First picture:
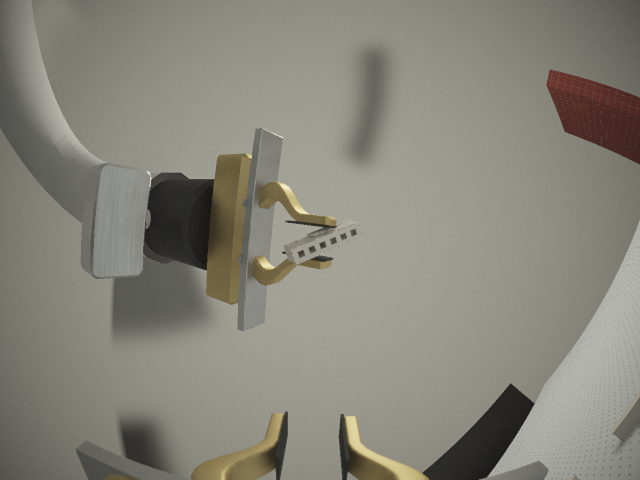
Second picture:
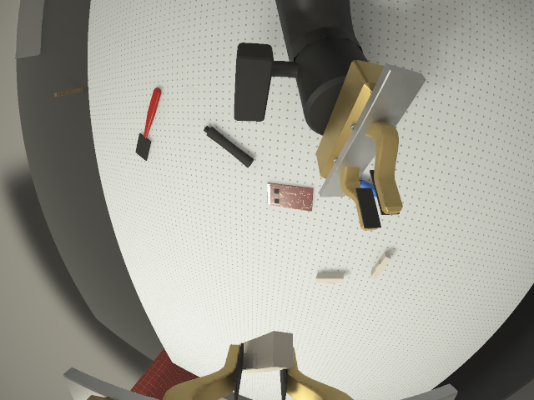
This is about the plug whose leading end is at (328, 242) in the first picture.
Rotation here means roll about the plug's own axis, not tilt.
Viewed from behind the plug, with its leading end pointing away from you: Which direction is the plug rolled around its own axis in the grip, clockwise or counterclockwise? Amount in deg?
clockwise, 26°
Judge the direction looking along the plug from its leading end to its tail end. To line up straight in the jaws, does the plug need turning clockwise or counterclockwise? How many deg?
clockwise, 26°
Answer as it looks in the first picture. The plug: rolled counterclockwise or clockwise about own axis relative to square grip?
counterclockwise
